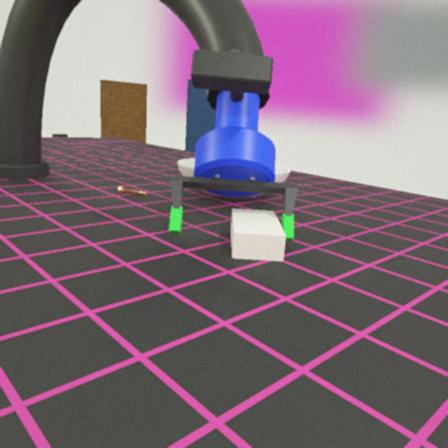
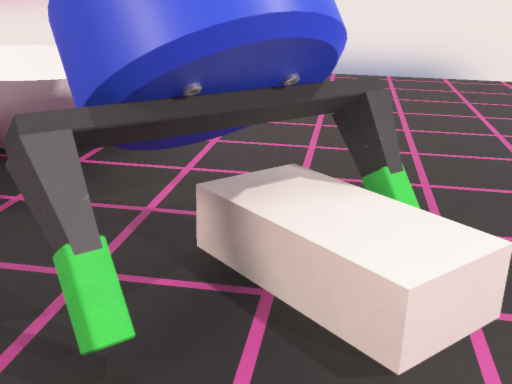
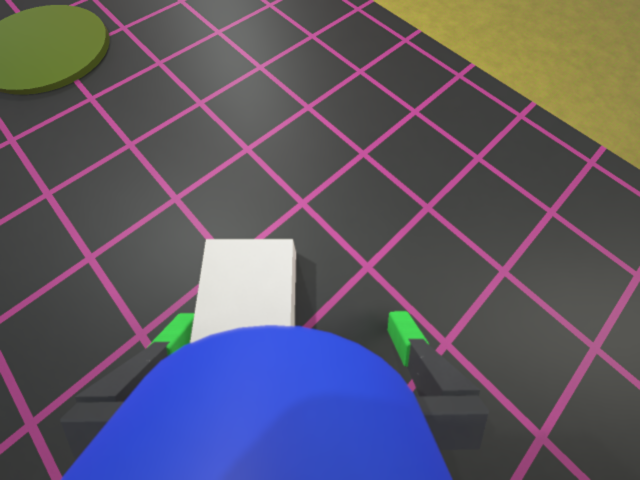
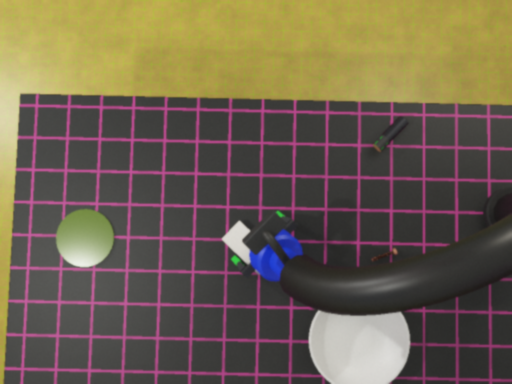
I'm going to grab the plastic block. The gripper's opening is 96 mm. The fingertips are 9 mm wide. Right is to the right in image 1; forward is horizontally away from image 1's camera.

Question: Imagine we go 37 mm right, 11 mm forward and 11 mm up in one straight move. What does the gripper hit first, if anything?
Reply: Nothing
